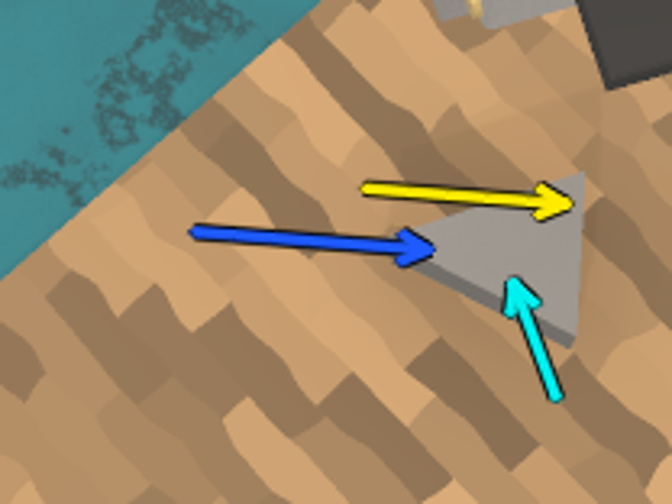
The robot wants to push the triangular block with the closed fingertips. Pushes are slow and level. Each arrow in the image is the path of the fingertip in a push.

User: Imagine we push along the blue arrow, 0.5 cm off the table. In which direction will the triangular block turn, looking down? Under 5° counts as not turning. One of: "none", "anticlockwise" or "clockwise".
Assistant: none
